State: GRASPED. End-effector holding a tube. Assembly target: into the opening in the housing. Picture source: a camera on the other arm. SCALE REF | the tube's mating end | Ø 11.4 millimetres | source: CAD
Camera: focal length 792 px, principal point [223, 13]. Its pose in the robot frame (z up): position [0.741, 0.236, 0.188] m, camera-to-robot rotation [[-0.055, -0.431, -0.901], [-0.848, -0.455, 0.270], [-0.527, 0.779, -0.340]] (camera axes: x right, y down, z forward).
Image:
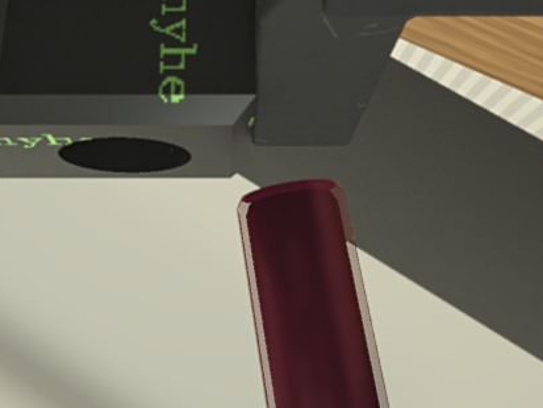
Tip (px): [288, 192]
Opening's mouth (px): [125, 156]
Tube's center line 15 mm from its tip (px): [316, 346]
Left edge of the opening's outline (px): [58, 155]
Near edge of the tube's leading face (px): [293, 181]
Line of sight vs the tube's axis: 79°
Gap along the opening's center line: 1.8 mm
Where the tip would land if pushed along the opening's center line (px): [288, 175]
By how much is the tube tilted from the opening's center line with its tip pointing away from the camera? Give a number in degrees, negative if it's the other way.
-1
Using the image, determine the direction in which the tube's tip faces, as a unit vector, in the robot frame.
[0.03, 0.64, -0.76]
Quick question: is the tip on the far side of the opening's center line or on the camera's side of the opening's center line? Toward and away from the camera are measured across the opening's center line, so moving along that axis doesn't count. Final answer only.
Far side
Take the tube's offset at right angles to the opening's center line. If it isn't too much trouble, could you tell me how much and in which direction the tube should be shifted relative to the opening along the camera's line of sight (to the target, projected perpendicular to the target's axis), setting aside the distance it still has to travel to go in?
7.2 mm toward the camera
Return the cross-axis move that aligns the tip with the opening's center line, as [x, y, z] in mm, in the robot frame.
[8.4, 13.5, 8.4]
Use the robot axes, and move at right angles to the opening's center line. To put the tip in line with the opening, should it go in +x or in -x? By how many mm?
8.4 mm +x
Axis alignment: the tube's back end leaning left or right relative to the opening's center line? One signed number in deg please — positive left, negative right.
-8
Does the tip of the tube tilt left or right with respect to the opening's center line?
Left
